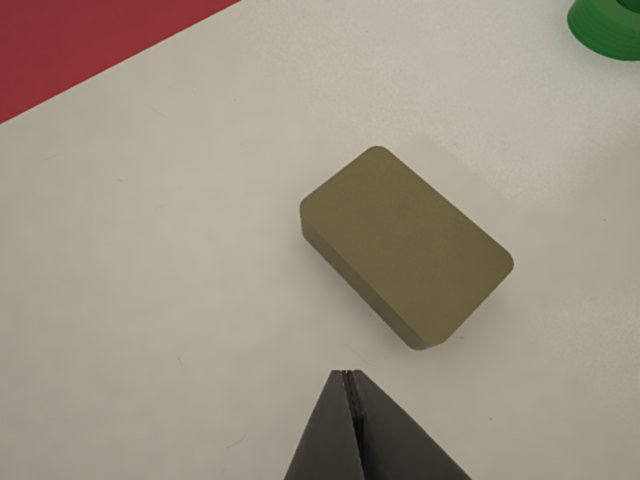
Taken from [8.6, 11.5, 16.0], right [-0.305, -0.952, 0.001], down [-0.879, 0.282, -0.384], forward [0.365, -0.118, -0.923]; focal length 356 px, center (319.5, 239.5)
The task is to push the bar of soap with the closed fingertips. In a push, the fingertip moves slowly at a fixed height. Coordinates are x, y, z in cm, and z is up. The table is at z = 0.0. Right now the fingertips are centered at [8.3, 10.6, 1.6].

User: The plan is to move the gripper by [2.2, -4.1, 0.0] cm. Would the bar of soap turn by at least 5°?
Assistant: Yes.
